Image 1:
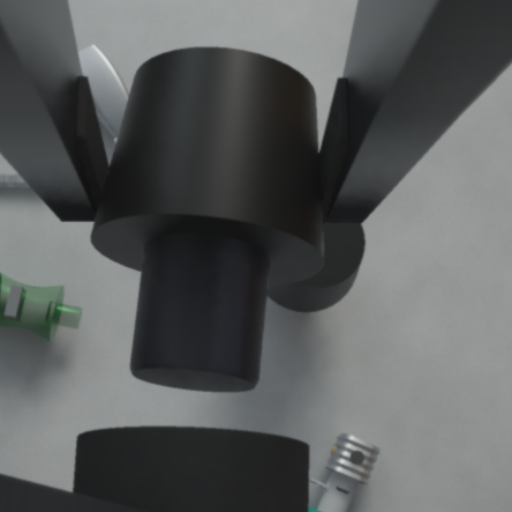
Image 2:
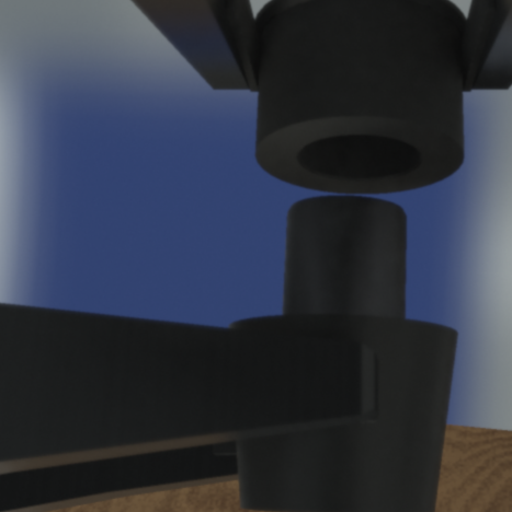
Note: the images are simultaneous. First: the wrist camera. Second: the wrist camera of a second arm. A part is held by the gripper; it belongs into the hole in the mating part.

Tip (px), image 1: (193, 381)
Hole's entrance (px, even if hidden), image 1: (193, 443)
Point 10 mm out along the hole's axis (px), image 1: (196, 377)
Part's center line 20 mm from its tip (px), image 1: (207, 252)
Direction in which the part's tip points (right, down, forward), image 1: [-0.10, 0.97, -0.21]
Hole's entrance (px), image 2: (359, 159)
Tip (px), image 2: (347, 210)
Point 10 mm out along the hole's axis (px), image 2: (359, 216)
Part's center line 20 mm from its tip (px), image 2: (343, 333)
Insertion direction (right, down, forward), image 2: [0.01, -0.95, 0.31]
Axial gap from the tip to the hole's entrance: 9.1 mm
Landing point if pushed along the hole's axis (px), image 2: (348, 158)
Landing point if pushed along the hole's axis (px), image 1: (190, 441)

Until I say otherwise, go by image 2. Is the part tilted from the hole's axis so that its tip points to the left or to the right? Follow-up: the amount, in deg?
Right, 1.0 degrees

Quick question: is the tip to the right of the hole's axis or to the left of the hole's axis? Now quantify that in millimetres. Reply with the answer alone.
Left, 1.9 mm

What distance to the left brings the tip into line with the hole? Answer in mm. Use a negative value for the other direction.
-1.9

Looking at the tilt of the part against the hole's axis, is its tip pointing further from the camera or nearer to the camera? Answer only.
Nearer

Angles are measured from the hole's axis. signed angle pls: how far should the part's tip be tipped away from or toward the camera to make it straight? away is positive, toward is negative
+3.7°
